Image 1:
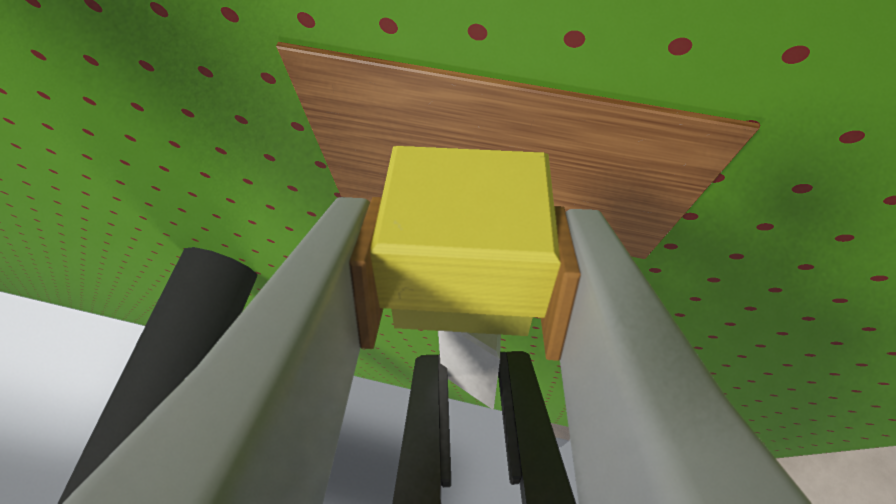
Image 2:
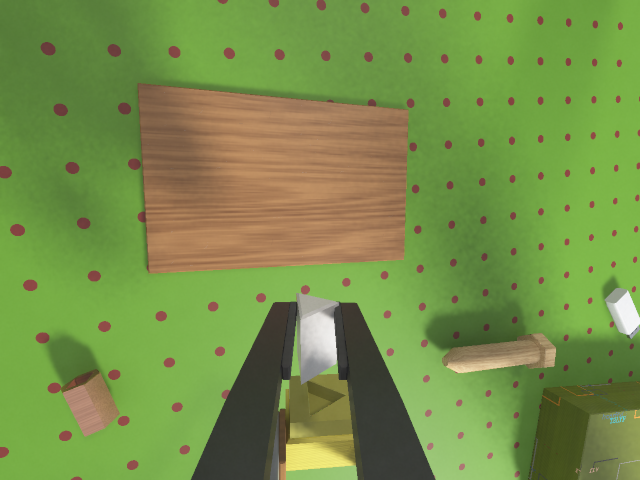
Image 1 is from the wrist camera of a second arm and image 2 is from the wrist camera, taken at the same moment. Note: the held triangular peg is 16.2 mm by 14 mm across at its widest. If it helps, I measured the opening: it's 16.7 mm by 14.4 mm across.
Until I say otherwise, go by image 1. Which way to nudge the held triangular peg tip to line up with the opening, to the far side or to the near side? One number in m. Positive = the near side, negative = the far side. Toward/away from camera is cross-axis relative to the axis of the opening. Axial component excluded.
0.0005

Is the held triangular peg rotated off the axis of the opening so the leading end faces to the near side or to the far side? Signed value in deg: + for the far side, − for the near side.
0

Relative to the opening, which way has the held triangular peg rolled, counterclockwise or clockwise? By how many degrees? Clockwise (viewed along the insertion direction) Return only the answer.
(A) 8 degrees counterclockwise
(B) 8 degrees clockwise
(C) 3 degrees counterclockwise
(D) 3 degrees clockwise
C

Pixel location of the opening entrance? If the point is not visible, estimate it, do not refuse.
(463, 284)

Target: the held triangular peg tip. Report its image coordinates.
(480, 322)

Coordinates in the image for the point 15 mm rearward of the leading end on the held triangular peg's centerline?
(478, 355)

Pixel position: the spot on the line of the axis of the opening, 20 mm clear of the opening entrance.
(460, 336)

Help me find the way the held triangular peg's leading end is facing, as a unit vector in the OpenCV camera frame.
[-0.02, -0.64, -0.76]

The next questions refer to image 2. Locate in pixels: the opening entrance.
(321, 395)

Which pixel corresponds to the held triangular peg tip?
(311, 367)

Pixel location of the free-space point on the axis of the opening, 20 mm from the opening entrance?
(323, 354)

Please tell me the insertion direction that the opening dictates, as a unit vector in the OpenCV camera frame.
[-0.04, 0.93, 0.37]

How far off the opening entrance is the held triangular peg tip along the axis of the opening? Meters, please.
0.0139 m

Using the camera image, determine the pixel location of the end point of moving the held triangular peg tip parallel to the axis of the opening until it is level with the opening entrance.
(310, 395)

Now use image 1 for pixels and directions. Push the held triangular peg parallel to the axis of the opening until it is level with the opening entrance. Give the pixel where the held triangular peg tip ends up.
(484, 284)

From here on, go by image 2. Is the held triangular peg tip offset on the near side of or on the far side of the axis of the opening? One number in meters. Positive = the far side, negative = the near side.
-0.0002
